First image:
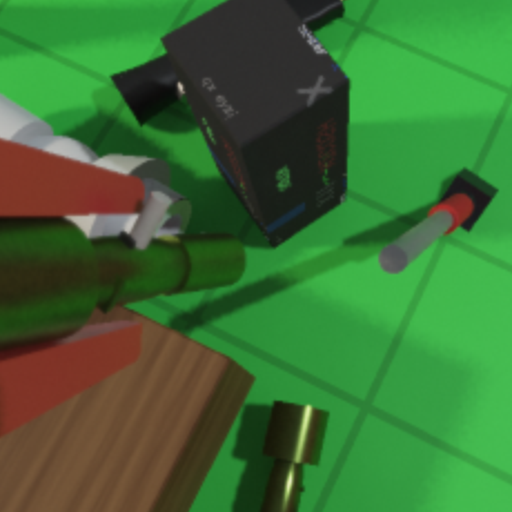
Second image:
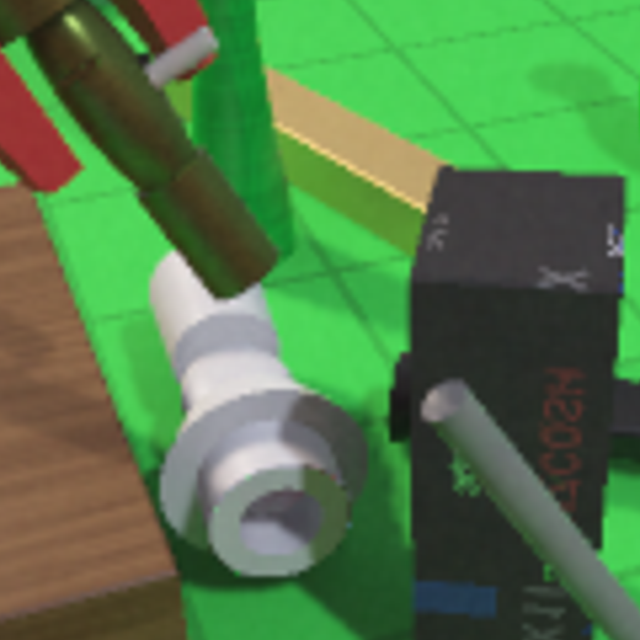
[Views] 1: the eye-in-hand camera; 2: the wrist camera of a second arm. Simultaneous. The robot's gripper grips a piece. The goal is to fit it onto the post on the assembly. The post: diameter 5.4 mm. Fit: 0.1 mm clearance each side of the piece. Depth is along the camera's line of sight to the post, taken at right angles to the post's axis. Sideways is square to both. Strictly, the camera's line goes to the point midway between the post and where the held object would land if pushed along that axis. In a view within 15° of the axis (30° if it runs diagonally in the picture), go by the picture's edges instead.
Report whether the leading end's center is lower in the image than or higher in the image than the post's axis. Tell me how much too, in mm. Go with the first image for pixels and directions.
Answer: higher, 14.0 mm
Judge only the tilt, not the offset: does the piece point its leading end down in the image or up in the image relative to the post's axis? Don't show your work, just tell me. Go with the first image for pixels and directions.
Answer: down
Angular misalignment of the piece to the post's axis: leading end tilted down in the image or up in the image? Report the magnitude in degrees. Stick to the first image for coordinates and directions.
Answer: down, 10°
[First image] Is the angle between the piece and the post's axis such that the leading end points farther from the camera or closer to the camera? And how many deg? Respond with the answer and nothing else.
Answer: closer, 4°
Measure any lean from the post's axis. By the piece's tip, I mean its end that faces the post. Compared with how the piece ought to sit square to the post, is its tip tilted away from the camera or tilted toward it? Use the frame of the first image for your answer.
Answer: Toward it
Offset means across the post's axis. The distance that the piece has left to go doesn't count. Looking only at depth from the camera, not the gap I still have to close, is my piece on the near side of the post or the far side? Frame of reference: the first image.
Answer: It's on the far side.
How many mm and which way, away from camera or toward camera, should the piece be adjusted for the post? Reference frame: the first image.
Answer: 23.4 mm toward the camera.
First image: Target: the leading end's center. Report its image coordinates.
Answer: (224, 259)
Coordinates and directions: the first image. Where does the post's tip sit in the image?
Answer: (392, 259)
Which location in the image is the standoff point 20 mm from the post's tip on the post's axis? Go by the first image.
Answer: (362, 283)
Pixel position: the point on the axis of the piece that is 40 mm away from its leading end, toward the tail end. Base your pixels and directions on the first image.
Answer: (29, 279)
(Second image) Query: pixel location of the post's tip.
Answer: (444, 400)
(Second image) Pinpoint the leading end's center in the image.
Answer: (247, 276)
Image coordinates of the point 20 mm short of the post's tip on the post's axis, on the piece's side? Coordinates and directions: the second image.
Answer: (341, 271)
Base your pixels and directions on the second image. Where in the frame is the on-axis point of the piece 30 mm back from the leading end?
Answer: (86, 60)
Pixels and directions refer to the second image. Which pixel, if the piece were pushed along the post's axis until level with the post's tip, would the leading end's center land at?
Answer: (306, 345)
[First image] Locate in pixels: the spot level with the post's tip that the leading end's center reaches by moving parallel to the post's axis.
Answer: (254, 247)
